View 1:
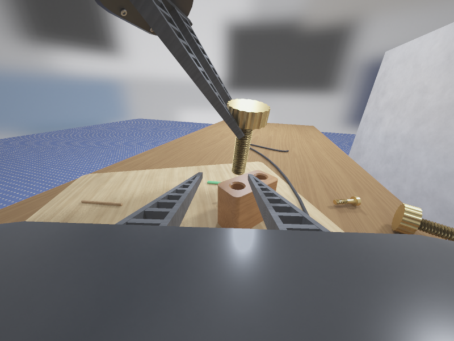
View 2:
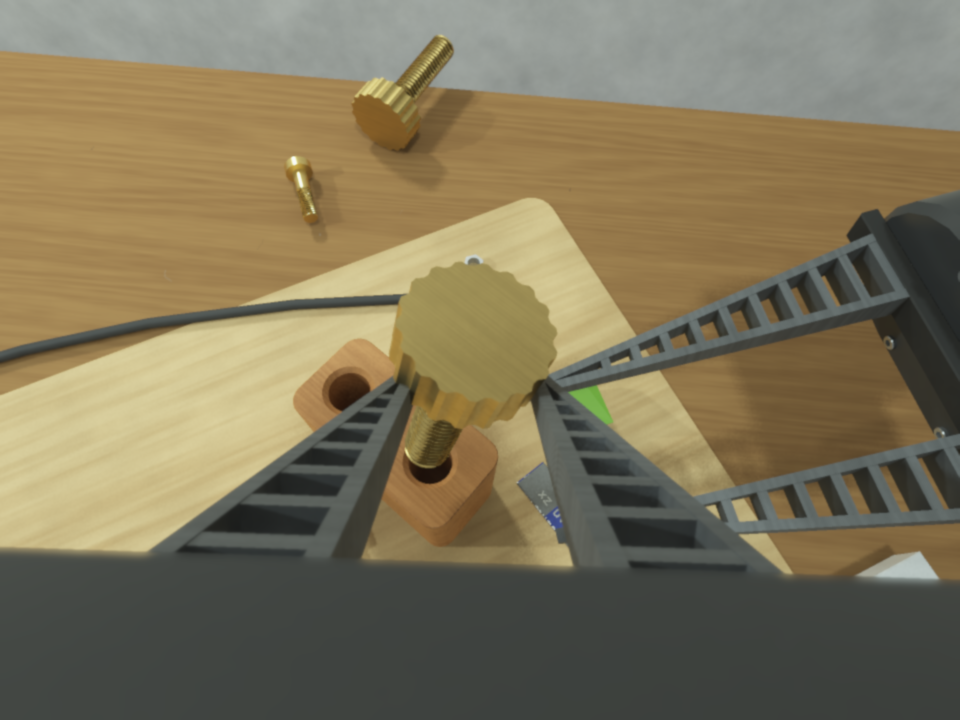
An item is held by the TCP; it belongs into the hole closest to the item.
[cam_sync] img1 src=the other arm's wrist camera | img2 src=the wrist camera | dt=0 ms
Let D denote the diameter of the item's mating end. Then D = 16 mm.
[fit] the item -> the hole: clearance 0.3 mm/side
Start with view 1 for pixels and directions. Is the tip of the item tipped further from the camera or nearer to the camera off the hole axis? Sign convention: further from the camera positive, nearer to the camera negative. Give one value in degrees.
+13
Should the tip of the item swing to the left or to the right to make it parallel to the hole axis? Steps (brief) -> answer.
Tip at (238, 171)
50 mm back along its center line: (244, 131)
If it were straight, that would be at (240, 127)
The difference has a component of 4.0 px to the right
At about 0.99 px/mm, that's 4.0 / 0.99 = 4.0 mm
Its upper end leans asin(4.0 / 50) = 5° that way, so its tip points to the left
Answer: right
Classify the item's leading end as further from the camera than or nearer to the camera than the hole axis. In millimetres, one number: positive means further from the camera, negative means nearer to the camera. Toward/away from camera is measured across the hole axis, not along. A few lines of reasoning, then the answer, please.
View 1: tip at (238, 171), hole at (237, 185)
View 2: tip at (427, 446), hole at (430, 460)
Let g be the gap along the axis, d the offset away from view 1's camera, and s the offset to the right in view 1
s ≈ 0.0 mm
In view 1 it looks 16.6 mm out along the axis: 0.87 g + 0.5 d = 16.6
In view 2 it looks 0.0 mm across the axis (right is positive): -0.99 d + 0.13 s = 0.0
Solving: g = 19.1 mm, d = 0.0 mm
Answer: 0.0
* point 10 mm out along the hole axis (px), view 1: (237, 178)
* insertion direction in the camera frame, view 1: [-0.02, 0.91, 0.42]
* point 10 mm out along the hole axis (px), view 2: (428, 453)
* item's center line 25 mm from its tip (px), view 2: (440, 416)
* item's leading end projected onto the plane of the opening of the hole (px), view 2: (430, 460)
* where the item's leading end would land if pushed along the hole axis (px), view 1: (237, 185)
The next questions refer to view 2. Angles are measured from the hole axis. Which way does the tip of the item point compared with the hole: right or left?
Left
